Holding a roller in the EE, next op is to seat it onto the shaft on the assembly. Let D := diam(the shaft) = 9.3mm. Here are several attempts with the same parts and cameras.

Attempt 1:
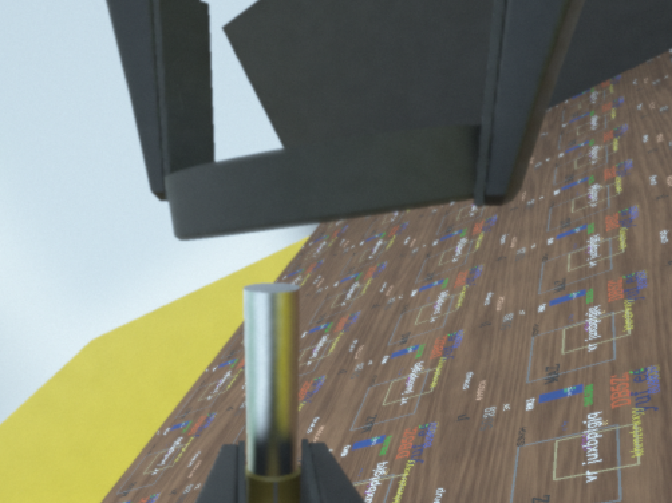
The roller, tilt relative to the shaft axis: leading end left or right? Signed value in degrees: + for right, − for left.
7.2
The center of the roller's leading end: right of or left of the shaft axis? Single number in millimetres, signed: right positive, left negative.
9
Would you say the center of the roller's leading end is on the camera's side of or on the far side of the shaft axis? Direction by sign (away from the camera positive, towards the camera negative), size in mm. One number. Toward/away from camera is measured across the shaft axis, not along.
-4

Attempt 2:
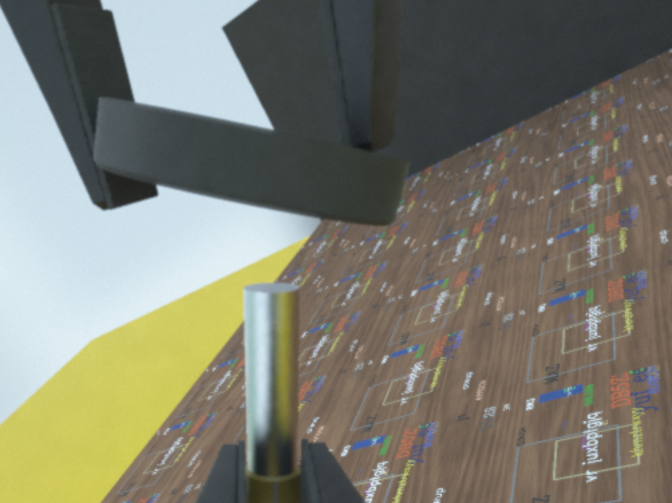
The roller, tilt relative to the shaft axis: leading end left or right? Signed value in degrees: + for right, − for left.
-11.8
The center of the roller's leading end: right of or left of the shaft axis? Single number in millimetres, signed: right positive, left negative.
-4
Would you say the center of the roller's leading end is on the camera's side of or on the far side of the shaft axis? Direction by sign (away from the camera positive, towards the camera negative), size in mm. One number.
-1

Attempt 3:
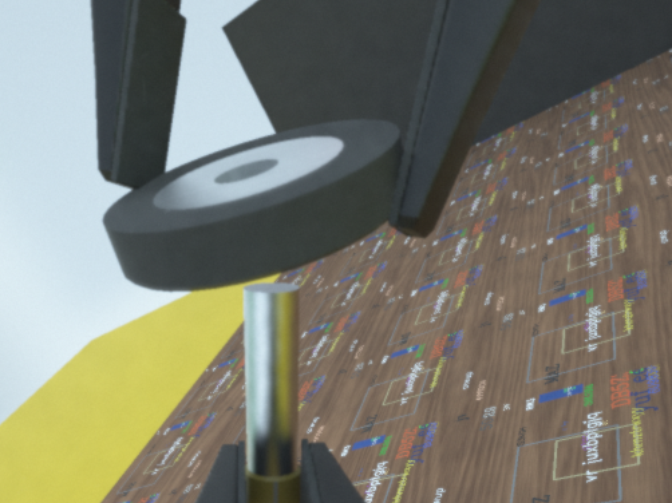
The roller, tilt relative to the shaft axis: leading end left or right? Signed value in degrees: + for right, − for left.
14.5
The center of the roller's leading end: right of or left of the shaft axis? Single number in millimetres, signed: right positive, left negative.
-2
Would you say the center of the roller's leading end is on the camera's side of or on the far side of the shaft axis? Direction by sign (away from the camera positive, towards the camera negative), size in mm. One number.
1

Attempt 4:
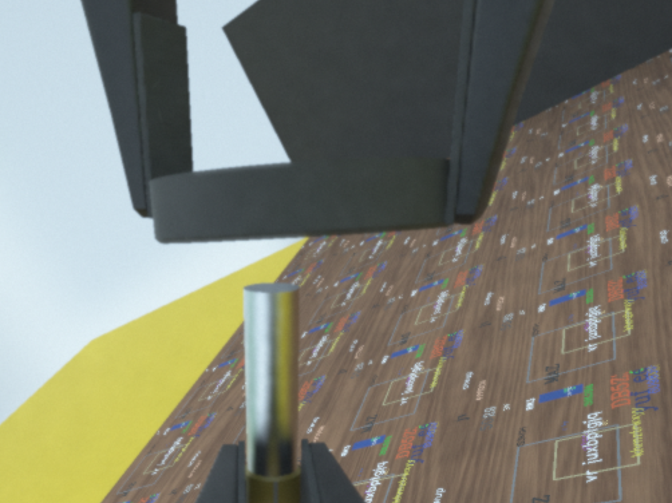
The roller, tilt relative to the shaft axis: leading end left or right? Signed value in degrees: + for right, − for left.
2.5
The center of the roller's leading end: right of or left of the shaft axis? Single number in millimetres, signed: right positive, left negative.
5
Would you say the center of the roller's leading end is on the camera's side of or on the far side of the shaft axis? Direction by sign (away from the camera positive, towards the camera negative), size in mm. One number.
0

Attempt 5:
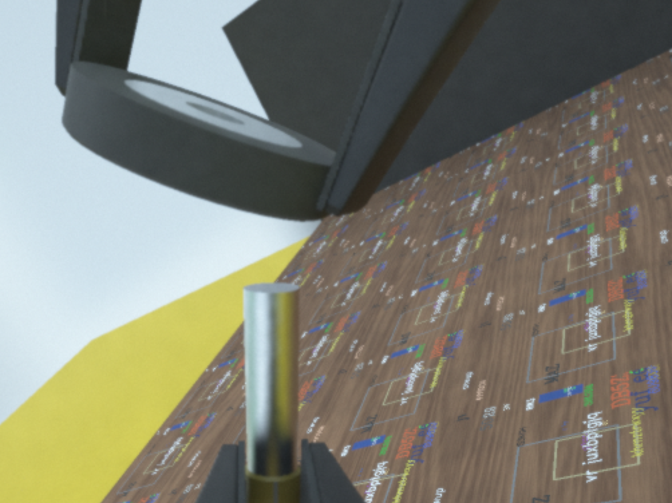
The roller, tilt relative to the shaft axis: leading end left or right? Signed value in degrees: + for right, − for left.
-19.3
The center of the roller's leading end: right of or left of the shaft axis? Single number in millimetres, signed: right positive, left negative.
-11
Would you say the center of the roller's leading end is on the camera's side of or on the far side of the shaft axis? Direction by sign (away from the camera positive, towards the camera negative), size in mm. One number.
12

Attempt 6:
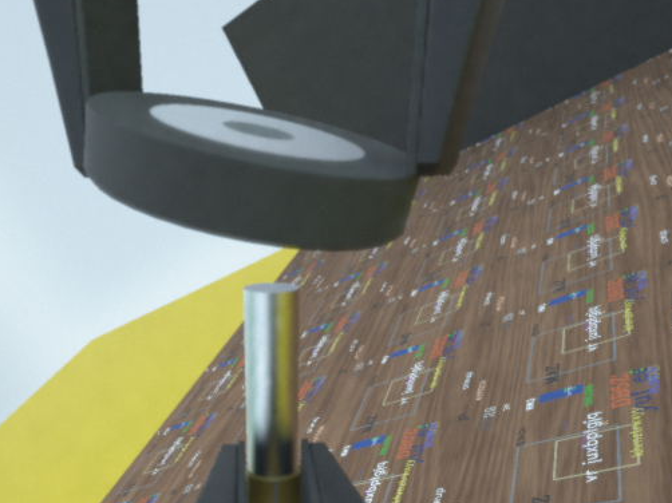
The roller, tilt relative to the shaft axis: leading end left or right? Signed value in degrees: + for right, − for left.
-11.5
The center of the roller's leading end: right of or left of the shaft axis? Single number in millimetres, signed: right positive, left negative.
-4
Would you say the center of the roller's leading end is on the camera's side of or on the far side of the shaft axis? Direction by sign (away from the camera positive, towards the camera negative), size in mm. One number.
-8

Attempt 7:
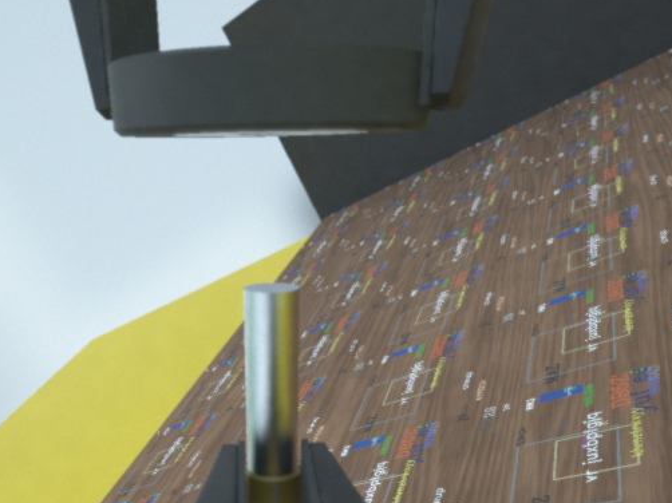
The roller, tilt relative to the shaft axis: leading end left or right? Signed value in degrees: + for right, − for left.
0.0
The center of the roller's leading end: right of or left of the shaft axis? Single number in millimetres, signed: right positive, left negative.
0
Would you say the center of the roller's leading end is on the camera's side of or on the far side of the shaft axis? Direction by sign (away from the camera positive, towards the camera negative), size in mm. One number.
0

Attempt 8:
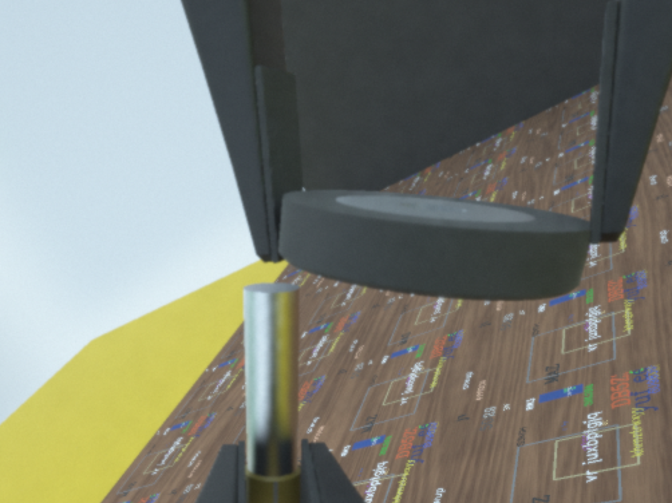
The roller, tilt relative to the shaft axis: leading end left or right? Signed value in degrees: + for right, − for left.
-5.2
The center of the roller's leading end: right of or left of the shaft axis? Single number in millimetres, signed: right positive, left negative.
24
